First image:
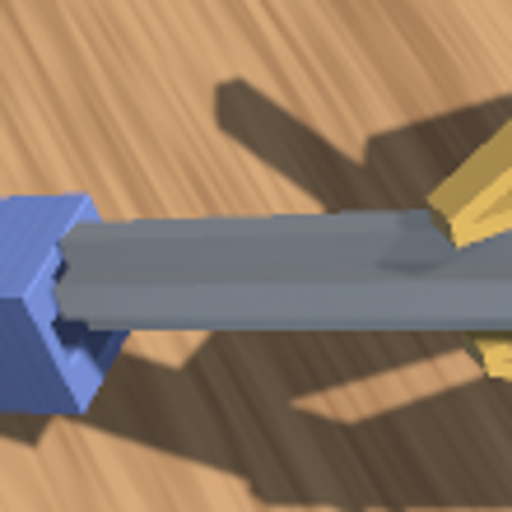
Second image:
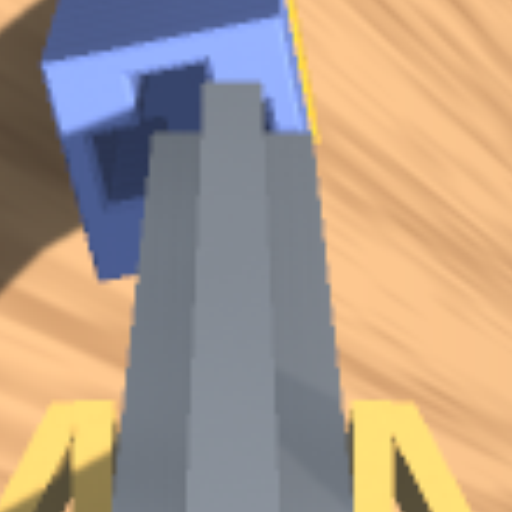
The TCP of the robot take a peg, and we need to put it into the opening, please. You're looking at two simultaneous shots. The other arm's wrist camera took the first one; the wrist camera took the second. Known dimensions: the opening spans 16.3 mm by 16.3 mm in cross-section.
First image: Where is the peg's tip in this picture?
[79, 276]
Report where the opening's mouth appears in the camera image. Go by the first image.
[87, 303]
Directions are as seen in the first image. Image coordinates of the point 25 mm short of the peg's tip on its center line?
[237, 274]
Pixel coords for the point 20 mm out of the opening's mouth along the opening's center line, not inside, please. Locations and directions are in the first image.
[211, 302]
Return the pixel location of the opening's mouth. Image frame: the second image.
[185, 156]
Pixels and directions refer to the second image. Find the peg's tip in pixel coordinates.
[232, 156]
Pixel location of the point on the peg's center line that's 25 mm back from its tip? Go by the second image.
[232, 268]
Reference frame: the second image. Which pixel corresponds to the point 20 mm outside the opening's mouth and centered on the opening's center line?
[179, 243]
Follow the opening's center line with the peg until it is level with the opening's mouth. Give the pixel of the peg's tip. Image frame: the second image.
[232, 155]
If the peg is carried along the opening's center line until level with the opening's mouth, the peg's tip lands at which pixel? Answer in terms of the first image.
[78, 276]
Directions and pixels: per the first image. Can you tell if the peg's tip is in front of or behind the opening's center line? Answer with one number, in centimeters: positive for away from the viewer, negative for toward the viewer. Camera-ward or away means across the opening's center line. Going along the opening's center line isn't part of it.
-0.22
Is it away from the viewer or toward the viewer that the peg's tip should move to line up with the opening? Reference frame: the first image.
away
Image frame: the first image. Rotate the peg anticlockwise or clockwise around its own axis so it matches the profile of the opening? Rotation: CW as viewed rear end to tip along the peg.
anticlockwise
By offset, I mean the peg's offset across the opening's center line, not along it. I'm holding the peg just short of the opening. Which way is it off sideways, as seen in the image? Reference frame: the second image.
Right.
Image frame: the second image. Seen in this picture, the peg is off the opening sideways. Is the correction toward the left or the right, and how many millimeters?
Toward the left, 4.4 mm
